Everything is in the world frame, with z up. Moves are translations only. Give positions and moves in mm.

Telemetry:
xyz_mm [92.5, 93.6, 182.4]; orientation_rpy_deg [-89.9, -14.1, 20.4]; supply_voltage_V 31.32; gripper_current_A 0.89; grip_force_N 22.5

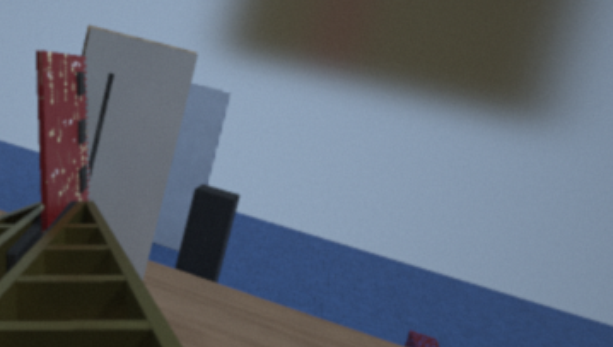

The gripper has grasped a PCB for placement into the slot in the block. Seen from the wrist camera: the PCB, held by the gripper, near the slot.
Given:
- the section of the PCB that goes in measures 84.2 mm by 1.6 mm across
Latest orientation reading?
[-89.9, -14.1, 20.4]
